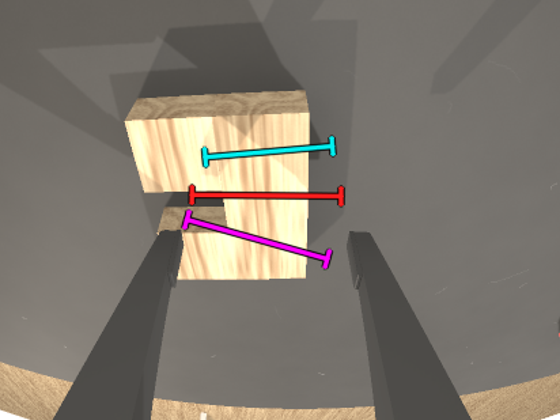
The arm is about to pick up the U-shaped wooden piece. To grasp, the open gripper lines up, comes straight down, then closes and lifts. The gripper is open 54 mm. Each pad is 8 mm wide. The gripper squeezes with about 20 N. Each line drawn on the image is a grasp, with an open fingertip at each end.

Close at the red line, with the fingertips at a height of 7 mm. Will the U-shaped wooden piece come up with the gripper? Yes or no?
Yes
